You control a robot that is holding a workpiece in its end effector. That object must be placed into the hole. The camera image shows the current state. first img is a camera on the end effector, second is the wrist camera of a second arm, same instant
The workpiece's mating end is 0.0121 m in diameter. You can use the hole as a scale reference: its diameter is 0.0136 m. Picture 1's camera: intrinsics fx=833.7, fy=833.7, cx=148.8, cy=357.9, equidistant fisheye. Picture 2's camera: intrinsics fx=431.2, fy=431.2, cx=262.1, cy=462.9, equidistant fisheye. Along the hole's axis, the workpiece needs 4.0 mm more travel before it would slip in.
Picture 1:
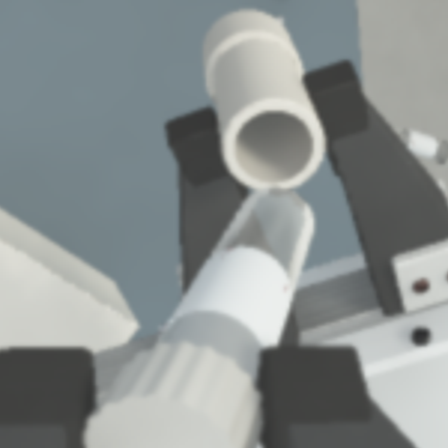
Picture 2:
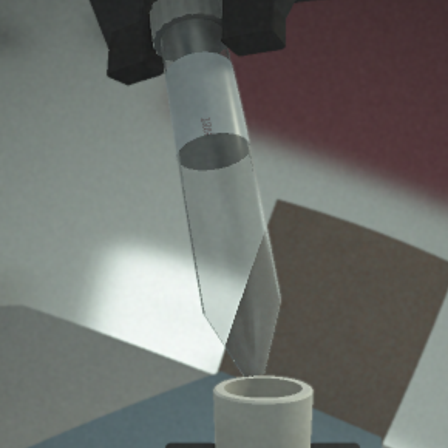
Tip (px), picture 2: (254, 376)
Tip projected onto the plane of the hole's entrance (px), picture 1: (282, 192)
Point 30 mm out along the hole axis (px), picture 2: (264, 211)
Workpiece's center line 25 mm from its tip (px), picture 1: (261, 254)
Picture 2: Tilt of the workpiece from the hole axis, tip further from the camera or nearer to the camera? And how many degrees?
15° nearer
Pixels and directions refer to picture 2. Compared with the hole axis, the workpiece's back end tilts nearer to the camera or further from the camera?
Further
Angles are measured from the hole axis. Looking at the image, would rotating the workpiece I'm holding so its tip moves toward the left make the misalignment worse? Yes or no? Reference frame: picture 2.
No
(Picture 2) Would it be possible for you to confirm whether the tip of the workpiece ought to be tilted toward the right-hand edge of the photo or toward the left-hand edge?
It ought to be tilted toward the left-hand edge.
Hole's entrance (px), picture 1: (274, 147)
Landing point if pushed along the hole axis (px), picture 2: (254, 401)
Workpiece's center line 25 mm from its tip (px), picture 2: (226, 222)
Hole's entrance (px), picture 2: (263, 387)
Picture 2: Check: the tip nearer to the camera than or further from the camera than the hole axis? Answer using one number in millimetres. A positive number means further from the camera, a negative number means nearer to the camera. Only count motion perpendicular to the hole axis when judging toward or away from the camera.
-9
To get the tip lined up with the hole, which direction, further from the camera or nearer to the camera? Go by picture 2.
Further
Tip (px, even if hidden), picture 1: (285, 203)
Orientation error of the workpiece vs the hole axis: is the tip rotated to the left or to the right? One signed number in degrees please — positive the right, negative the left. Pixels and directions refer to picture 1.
12
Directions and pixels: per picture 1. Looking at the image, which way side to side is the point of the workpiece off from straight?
Right
